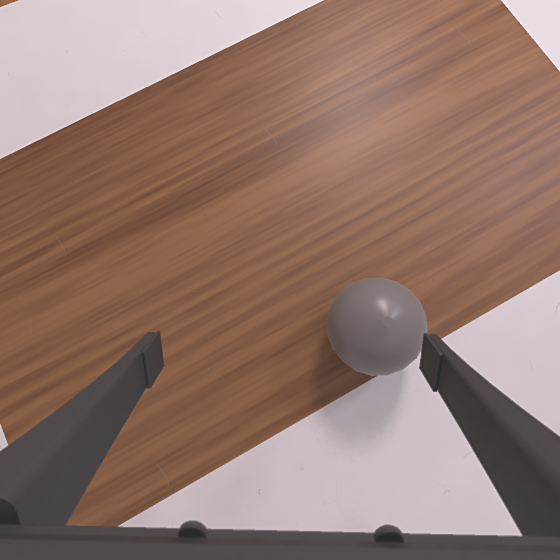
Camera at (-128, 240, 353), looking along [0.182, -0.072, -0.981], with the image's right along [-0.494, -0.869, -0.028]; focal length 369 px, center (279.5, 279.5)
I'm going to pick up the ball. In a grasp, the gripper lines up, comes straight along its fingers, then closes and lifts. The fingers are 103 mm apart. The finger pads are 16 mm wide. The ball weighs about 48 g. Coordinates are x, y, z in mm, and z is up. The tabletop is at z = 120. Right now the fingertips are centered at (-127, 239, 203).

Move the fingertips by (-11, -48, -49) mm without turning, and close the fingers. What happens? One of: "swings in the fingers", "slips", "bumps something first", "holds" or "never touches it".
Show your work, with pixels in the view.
Open fingertips: (282, 321) and (476, 323)
Their height above the table: 34 mm
Way in: clear.
The fingers overlap it by 21 mm from their tips.
Width at the pads: 51 mm
Once gripped, the pads press on it about 15° from head-on.
Weight: about 48 g
Center of mass: (375, 325)
The pads can hold that.
Answer: holds
